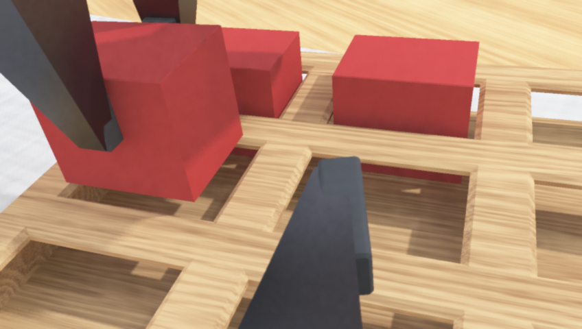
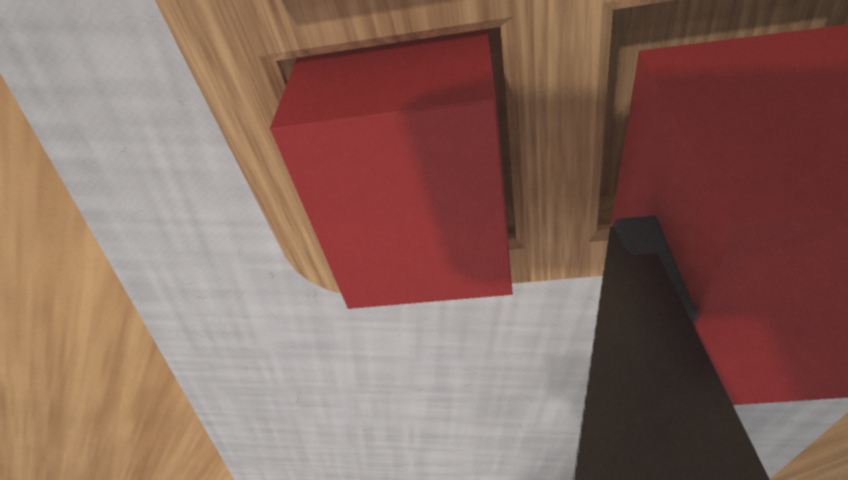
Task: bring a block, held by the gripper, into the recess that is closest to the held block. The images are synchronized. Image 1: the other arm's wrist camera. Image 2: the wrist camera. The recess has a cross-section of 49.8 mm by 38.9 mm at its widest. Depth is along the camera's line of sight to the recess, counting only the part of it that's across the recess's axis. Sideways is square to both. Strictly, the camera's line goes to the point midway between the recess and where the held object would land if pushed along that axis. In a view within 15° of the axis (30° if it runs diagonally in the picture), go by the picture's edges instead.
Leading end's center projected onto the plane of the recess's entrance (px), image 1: (159, 166)
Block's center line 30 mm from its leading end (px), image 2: (790, 278)
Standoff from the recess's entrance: 2.9 mm
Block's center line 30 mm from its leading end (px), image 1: (130, 75)
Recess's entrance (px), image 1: (167, 167)
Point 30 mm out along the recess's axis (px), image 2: (784, 247)
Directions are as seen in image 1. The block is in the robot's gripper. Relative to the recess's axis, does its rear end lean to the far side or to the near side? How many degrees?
0.0°
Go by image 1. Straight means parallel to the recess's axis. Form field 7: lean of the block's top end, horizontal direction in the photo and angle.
Left, 2.5°
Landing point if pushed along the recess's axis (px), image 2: (711, 141)
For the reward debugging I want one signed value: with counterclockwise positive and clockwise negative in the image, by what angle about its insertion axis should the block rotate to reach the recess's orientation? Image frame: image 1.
1.9°
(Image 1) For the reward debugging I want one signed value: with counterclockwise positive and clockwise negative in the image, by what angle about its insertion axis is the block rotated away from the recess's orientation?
-1.9°
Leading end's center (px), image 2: (716, 151)
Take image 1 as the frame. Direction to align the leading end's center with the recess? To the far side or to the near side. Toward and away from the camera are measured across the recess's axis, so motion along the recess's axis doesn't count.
Near side
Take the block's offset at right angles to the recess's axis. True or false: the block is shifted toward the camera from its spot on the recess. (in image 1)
False
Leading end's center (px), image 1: (157, 158)
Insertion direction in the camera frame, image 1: [0.07, 0.81, 0.58]
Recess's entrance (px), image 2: (713, 129)
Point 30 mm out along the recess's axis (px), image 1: (145, 83)
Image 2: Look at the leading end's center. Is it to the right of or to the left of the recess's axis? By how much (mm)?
Left, 1.4 mm
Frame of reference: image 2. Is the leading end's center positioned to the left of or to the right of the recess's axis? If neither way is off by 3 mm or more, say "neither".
neither
